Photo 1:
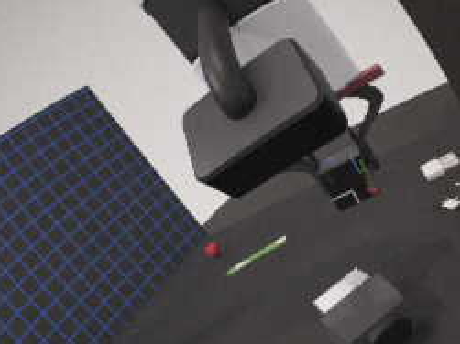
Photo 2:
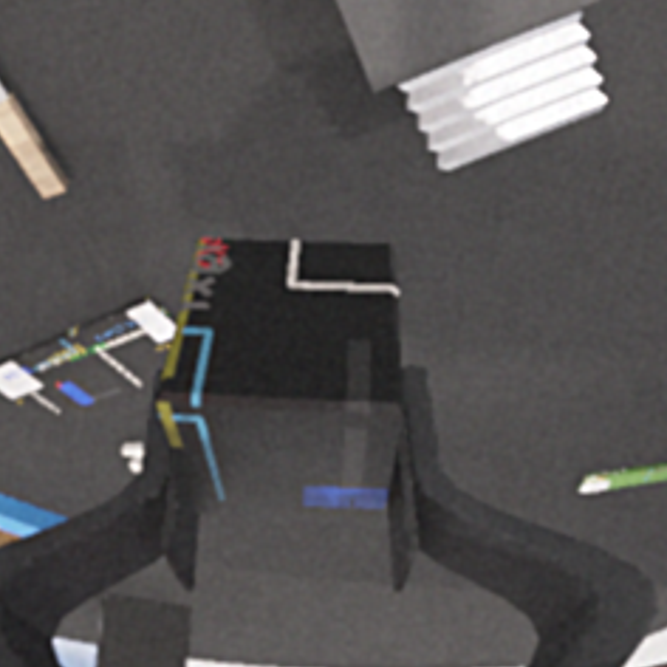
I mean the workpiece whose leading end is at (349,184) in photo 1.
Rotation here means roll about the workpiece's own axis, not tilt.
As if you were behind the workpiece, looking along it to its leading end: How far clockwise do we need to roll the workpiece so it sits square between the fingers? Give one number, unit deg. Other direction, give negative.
4
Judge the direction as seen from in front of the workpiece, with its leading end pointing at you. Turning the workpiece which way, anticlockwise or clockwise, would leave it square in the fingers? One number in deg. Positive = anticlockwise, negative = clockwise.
4
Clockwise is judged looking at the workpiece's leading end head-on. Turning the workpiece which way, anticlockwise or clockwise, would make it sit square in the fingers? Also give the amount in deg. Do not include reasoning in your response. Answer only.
Anticlockwise, 4°
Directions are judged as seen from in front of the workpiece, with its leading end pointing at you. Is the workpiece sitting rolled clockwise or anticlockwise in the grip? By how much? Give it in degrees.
Clockwise, 4°
